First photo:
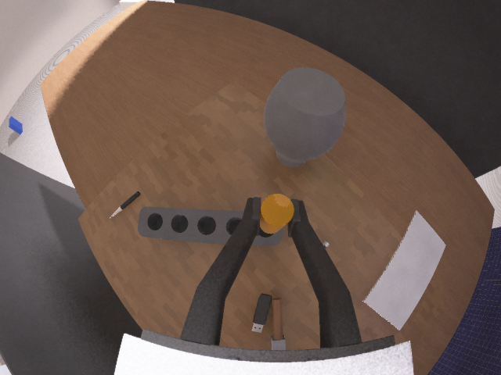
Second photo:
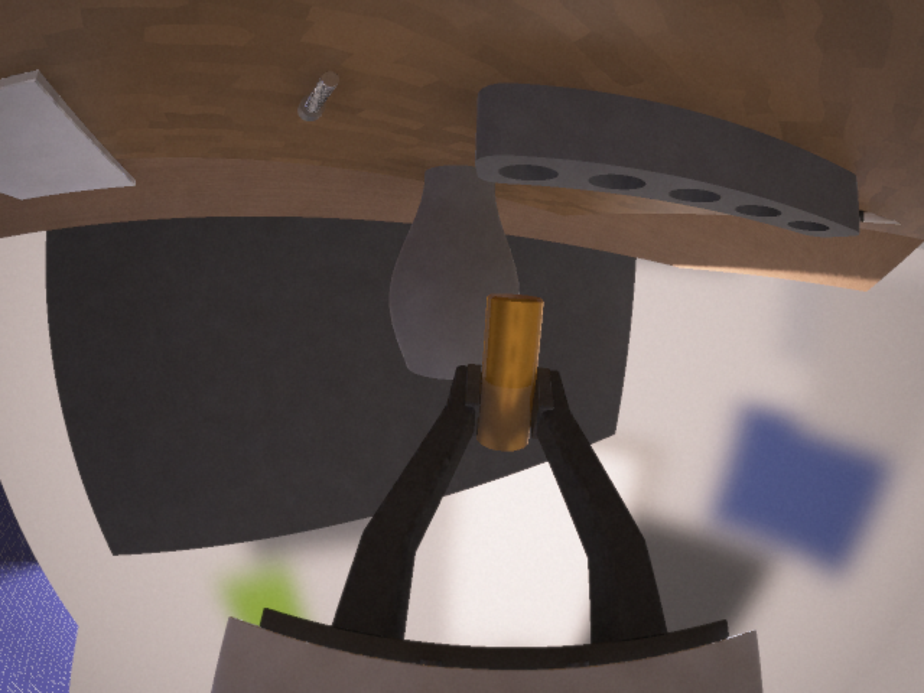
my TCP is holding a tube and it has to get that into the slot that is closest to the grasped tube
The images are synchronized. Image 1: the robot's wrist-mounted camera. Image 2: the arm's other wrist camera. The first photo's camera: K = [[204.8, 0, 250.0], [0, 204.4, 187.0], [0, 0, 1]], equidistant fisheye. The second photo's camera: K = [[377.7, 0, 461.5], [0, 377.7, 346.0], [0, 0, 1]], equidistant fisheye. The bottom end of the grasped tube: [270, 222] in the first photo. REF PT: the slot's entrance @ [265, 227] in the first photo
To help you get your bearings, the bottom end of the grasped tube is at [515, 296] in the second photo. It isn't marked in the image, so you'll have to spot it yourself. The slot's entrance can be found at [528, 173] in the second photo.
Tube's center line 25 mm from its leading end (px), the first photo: [273, 217]
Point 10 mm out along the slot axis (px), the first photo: [266, 226]
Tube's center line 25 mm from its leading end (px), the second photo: [509, 364]
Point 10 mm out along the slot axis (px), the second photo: [527, 200]
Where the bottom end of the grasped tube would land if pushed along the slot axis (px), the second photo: [520, 173]
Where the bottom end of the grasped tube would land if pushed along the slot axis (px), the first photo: [268, 227]
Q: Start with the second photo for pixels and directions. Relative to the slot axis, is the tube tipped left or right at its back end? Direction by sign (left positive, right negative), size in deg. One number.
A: 0.9
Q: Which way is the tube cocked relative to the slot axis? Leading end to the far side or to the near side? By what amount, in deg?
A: 1.5° to the near side
